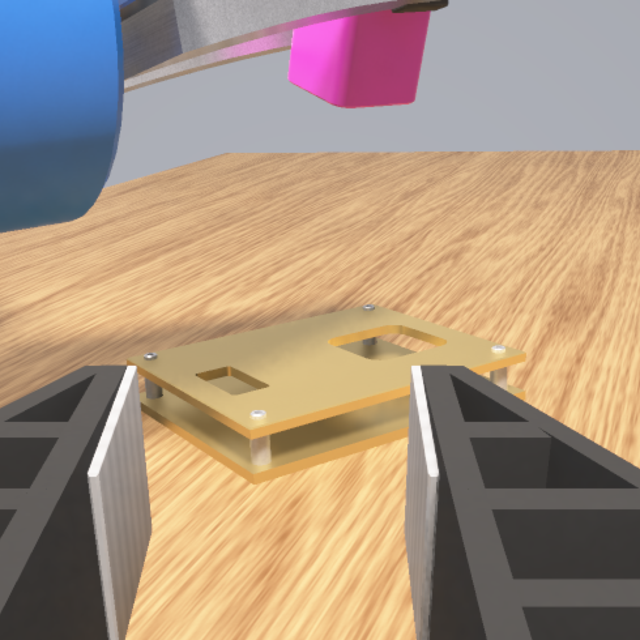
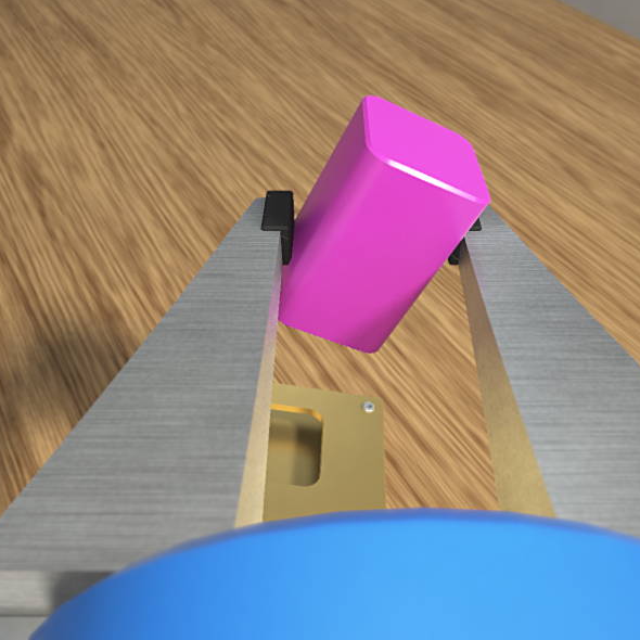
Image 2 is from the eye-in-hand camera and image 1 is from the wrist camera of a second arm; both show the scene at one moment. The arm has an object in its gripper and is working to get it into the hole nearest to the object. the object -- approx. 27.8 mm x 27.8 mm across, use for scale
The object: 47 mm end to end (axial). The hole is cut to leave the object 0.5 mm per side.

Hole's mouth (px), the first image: (386, 341)
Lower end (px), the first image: (350, 91)
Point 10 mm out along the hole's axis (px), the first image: (386, 309)
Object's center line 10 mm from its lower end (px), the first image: (356, 54)
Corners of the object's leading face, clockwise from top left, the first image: (284, 79), (360, 75), (418, 103), (339, 109)
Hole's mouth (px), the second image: (277, 441)
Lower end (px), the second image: (326, 299)
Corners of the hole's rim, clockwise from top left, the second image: (239, 398), (324, 410), (320, 488), (225, 476)
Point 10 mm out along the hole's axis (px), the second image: (282, 422)
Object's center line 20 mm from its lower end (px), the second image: (365, 239)
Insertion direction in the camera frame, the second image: [-0.18, 0.79, 0.59]
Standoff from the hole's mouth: 74 mm
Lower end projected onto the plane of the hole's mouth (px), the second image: (283, 476)
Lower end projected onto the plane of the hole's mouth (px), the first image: (360, 351)

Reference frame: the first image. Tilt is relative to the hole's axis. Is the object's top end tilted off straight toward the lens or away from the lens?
Toward the lens, 12 degrees.

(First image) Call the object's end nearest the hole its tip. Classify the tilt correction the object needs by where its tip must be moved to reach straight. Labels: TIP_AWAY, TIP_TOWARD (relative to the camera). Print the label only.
TIP_TOWARD

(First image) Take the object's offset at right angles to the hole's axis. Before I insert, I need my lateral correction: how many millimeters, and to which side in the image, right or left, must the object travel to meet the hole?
8 mm, right

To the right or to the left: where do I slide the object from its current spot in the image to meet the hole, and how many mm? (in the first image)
To the right, 8 mm

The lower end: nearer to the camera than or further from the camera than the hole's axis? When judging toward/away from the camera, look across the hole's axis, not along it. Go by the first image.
Nearer

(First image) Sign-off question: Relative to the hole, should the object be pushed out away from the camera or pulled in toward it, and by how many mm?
Out away from the camera, 10 mm

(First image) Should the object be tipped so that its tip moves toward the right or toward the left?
Its tip should move toward the right.
